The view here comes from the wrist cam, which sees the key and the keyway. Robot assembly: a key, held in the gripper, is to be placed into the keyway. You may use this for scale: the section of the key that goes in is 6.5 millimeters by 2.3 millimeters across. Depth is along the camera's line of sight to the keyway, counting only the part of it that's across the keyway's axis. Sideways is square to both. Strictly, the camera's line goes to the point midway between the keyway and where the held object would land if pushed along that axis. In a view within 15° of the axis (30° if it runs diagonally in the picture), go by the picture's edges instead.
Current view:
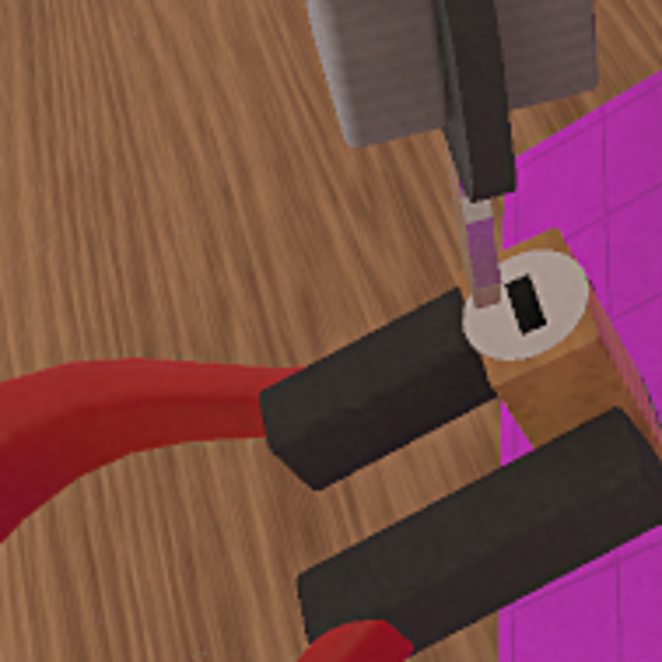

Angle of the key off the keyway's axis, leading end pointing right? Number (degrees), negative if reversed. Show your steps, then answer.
Leading end at (485, 298)
30 mm back along its center line: (450, 53)
If it were straight, that would be at (346, 76)
The difference has a component of 100.7 px right
At about 12.93 px/mm, that's 100.7 / 12.93 = 7.8 mm
Its rear end leans asin(7.8 / 30) = 15° that way, so its leading end points left
Answer: -15

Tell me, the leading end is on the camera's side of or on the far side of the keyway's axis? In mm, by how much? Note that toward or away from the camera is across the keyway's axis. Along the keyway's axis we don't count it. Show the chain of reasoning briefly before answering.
Leading end at (485, 298), keyway at (525, 304)
Gap along the axis ≈ 9.1 mm
Pushed straight in, it lands at (521, 355)
Its miss has a component of 40.7 px towards the camera
Scale that way ≈ 8.05 px/mm
Offset = 40.7 / 8.05 = 5.1 mm
Answer: camera's side, 5.1 mm

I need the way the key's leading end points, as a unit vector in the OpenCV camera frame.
[0.00, 0.71, 0.71]

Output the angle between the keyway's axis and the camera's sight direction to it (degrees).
42 degrees

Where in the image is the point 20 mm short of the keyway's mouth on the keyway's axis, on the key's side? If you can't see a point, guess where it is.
(445, 172)
